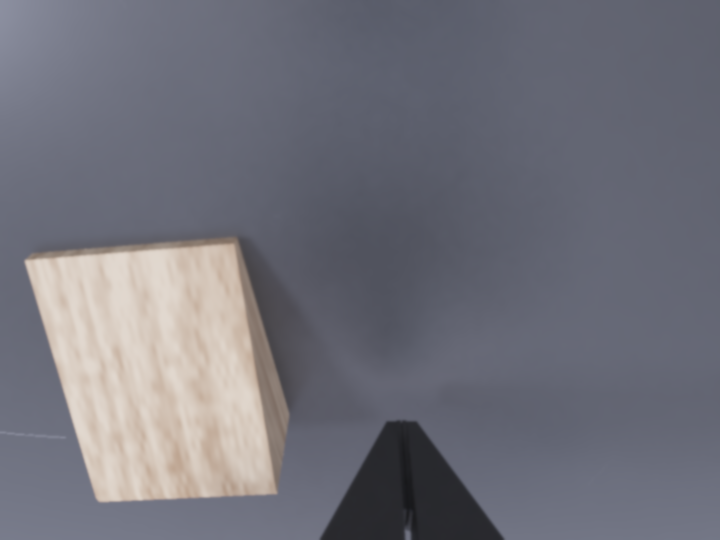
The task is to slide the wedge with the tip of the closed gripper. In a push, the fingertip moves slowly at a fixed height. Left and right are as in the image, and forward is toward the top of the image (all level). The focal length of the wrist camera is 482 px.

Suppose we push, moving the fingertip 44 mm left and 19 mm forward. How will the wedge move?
It slides, and turns counterclockwise by about 10° (seen from above).
